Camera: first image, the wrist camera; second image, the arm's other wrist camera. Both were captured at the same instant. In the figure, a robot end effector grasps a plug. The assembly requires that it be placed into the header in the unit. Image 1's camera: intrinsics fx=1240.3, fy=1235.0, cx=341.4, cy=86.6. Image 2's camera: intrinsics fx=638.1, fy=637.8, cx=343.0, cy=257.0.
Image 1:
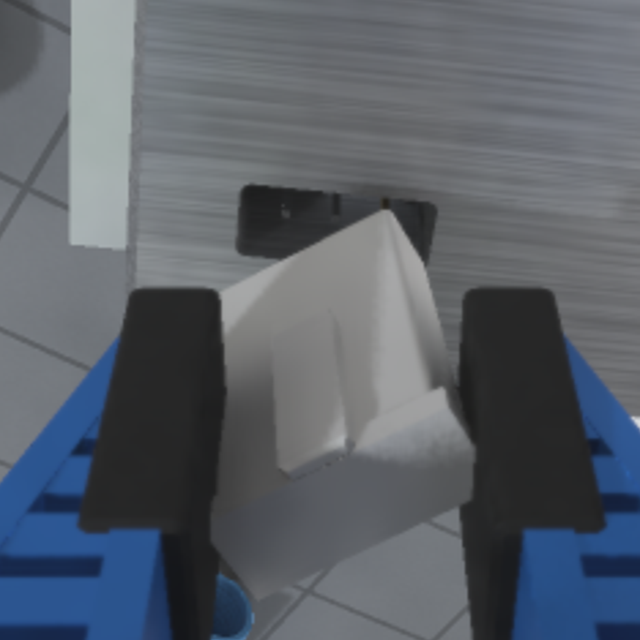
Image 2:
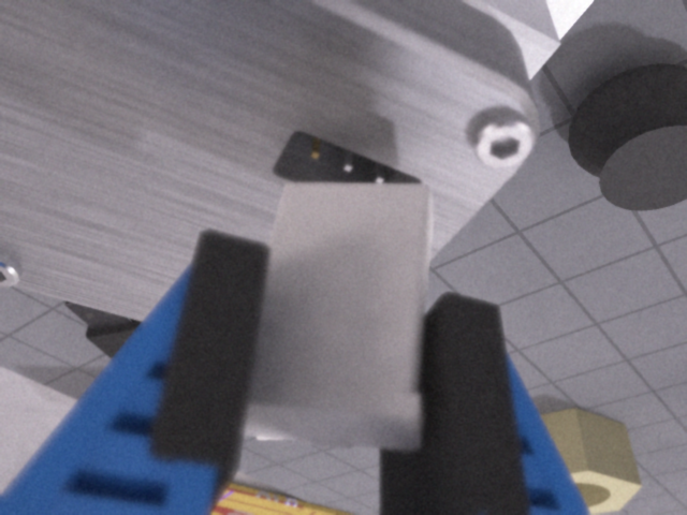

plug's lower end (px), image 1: [321, 279]
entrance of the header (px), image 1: [335, 229]
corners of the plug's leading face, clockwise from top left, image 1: [215, 292], [388, 204], [426, 267], [257, 351]
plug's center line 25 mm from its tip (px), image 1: [349, 500]
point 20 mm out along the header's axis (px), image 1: [330, 400]
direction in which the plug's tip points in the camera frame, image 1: [-0.08, -0.40, 0.91]
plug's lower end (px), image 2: [360, 202]
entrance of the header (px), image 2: [347, 177]
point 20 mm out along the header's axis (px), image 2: [342, 322]
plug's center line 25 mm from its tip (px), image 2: [320, 420]
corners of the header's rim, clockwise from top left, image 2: [295, 128], [425, 180], [393, 219], [269, 173]
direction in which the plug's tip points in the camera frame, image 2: [0.15, -0.80, 0.59]
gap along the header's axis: 0.005 m
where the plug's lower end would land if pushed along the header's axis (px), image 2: [360, 171]
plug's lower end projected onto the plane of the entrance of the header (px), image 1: [322, 242]
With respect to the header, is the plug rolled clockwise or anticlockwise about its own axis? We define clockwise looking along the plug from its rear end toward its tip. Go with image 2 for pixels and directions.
anticlockwise
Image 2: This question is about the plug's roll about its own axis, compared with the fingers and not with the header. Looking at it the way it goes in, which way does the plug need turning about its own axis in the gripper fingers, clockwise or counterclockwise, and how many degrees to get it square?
28° clockwise
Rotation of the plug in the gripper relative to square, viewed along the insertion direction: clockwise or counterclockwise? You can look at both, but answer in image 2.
Counterclockwise
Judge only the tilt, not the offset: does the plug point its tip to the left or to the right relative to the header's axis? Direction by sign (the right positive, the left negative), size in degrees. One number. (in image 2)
7
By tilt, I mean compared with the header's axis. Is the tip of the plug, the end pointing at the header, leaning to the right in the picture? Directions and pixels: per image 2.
Yes
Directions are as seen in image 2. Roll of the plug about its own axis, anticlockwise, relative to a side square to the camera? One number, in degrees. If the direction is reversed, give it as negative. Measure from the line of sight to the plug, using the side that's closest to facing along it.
14
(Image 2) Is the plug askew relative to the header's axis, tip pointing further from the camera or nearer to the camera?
nearer
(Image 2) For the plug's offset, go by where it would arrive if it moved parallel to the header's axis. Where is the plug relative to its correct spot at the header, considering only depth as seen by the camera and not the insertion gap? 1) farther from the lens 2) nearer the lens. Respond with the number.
2
